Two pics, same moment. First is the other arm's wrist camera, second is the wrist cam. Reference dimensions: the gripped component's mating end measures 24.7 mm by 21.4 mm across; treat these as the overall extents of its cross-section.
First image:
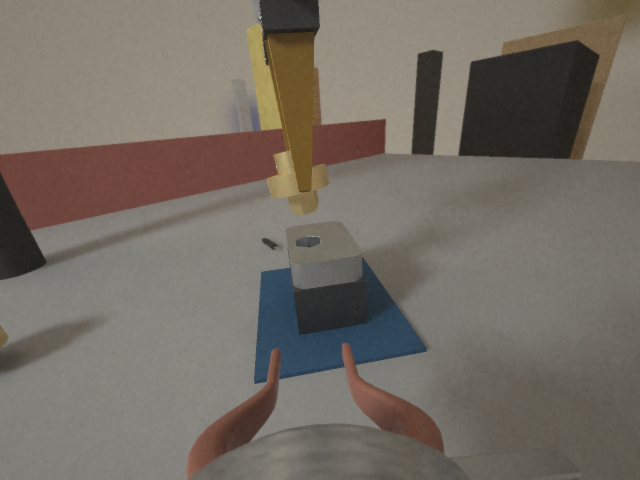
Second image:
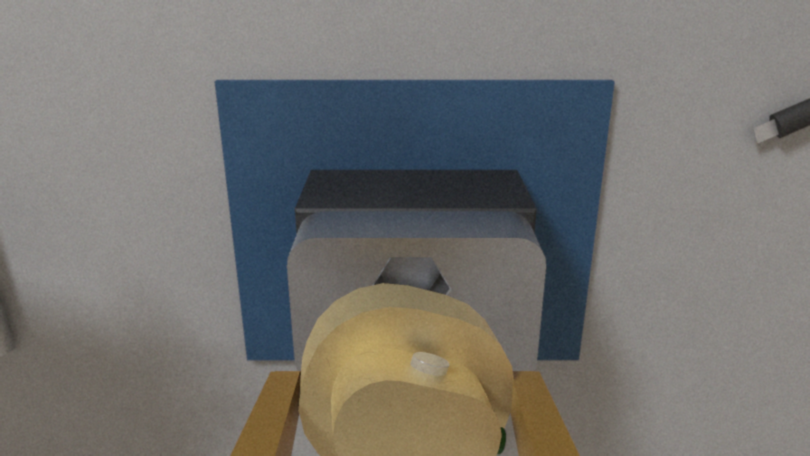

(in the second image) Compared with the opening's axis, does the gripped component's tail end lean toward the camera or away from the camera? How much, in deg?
toward, 7.8°

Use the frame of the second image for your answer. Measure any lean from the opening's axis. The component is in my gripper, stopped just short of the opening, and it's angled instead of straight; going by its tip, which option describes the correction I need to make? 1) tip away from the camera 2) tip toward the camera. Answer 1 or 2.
2

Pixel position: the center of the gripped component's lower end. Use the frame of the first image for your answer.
(306, 211)

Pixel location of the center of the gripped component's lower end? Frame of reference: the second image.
(393, 339)

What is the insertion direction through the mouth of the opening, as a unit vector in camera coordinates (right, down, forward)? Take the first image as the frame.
[0.08, 0.91, 0.41]

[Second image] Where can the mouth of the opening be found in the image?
(410, 289)

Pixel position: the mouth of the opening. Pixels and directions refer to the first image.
(308, 241)

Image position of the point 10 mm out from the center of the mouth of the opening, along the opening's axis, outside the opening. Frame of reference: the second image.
(410, 304)

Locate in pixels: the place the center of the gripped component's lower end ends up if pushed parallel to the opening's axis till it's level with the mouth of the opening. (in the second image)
(394, 290)

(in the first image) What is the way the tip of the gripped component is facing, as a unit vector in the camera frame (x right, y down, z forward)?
[0.23, 0.93, 0.30]

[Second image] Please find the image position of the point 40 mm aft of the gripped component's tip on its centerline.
(413, 415)

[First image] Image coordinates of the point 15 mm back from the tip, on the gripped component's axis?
(302, 193)

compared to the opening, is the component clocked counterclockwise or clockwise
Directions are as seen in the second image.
clockwise

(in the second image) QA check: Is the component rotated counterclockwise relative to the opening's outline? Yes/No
No

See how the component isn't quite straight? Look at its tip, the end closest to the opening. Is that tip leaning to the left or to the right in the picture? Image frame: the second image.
Left

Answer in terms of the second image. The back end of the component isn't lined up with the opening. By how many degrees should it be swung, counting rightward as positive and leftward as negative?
-7.4°

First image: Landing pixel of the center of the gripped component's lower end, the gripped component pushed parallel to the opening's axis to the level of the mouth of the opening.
(309, 243)

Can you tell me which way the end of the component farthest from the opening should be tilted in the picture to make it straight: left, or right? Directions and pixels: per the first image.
Right
